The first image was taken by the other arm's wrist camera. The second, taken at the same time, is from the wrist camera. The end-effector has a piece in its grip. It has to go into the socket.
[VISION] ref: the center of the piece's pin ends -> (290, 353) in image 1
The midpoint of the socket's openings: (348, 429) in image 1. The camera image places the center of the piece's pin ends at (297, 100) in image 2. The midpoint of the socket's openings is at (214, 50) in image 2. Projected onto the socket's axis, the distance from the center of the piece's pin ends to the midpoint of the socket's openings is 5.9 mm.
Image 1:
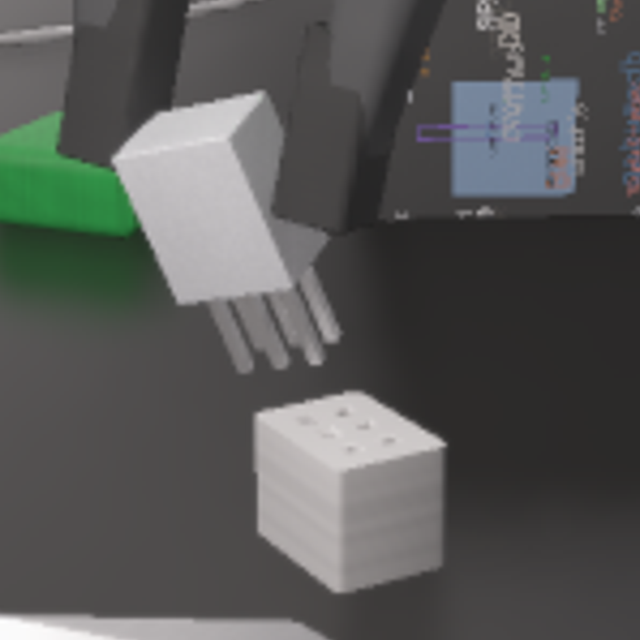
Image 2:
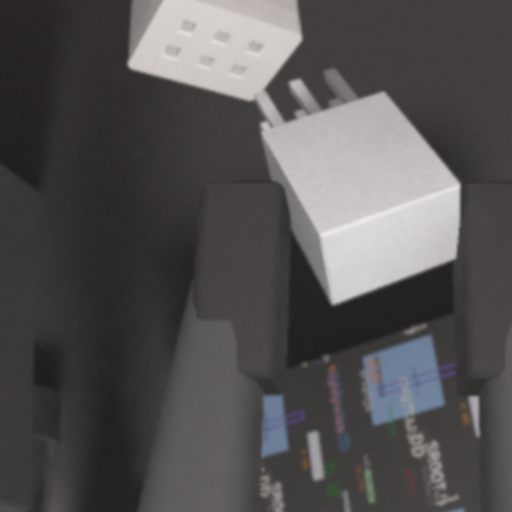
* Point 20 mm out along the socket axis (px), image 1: (346, 267)
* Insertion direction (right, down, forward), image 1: [0.03, 0.96, 0.27]
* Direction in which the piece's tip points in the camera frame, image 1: [0.38, 0.85, 0.35]
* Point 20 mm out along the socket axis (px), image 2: (219, 166)
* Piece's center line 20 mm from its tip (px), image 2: (353, 182)
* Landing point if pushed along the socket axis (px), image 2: (294, 69)
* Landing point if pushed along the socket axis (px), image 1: (290, 398)

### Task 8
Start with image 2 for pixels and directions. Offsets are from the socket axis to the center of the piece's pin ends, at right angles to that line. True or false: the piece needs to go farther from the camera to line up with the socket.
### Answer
False

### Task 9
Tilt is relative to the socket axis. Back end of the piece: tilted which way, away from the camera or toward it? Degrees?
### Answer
Toward the camera, 17°

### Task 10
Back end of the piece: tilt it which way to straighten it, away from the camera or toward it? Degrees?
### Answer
Away from the camera, 17°

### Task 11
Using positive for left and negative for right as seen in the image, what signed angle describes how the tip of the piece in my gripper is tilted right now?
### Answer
14°

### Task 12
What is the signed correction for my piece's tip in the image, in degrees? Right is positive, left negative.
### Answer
14°

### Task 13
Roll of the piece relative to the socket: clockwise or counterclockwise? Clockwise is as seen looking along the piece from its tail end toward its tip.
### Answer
Counterclockwise

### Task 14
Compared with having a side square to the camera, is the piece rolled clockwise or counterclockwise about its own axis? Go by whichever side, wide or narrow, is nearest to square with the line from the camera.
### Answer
Clockwise
